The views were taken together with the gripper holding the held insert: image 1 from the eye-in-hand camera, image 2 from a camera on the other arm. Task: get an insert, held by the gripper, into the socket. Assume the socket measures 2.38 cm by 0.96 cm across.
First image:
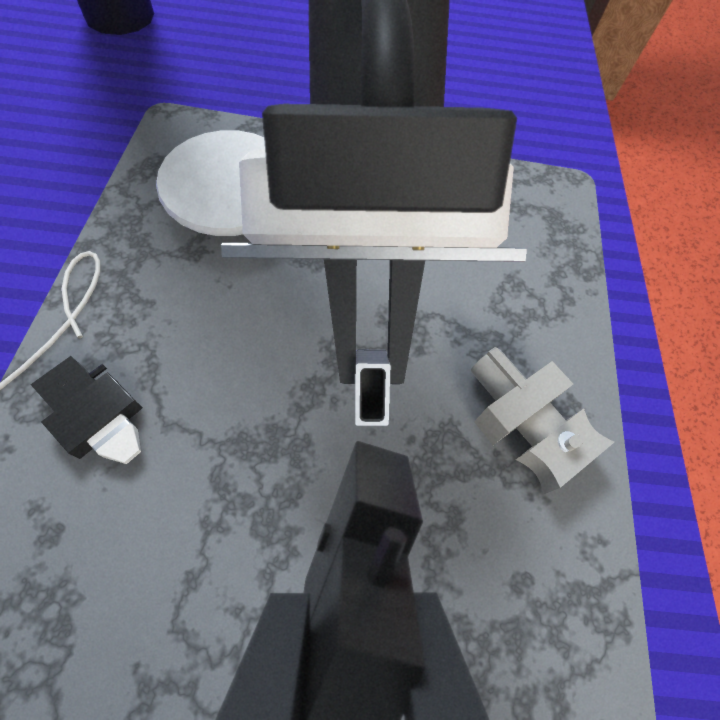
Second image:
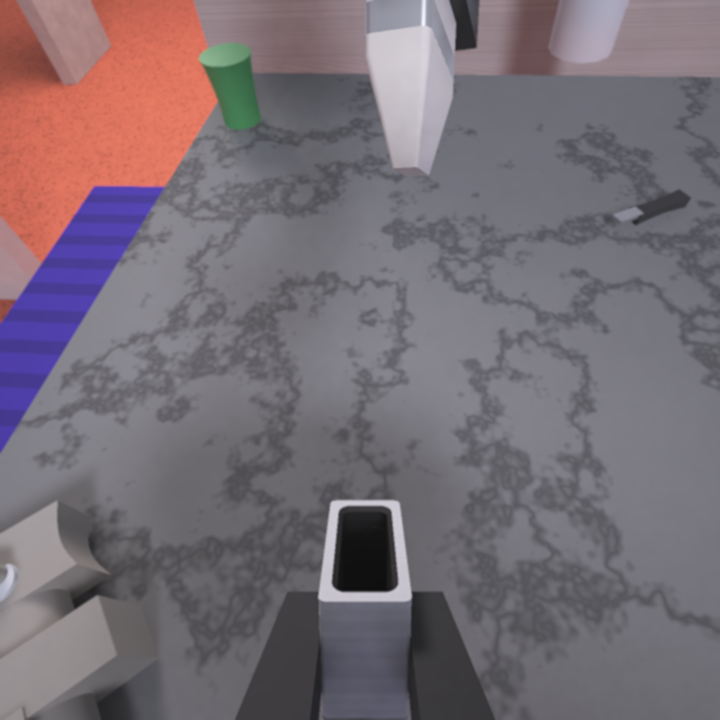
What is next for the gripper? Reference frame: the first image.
Turn the insert 18° anticlockwise, as seen from its back end. Move the insert 7.6 mm to the right and 1.9 mm toward the viewer. Then push it straight in.
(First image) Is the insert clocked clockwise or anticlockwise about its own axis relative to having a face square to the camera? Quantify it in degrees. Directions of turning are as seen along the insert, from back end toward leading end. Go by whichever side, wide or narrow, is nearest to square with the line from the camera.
clockwise, 18°
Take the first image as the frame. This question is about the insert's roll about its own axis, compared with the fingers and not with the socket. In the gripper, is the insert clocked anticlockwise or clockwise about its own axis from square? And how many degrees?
clockwise, 18°
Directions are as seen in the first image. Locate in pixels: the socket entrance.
(372, 395)
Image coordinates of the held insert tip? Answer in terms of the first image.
(355, 474)
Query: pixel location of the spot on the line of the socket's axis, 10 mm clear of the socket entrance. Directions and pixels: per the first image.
(373, 403)
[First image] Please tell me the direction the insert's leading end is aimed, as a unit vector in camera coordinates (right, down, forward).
[-0.02, -0.27, 0.96]
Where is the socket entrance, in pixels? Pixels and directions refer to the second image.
(365, 542)
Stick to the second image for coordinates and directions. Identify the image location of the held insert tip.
(411, 172)
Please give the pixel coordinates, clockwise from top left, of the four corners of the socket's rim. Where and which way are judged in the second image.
(343, 507), (387, 507), (393, 588), (336, 588)
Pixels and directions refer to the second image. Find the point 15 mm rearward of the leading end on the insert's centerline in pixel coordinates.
(414, 65)
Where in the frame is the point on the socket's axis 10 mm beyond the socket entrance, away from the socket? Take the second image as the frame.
(365, 496)
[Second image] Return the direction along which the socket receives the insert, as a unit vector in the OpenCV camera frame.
[0.00, 0.97, 0.26]
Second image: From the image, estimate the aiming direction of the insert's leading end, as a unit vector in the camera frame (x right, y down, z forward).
[0.00, 0.97, 0.26]
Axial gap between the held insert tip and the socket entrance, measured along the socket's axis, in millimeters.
67.0 mm
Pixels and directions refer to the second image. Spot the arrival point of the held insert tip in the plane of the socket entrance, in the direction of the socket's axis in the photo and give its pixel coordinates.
(402, 535)
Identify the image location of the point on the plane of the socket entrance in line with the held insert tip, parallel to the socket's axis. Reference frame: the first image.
(355, 399)
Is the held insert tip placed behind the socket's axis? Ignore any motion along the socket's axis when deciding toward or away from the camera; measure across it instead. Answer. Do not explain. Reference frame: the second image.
yes
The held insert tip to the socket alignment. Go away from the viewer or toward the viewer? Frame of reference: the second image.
toward
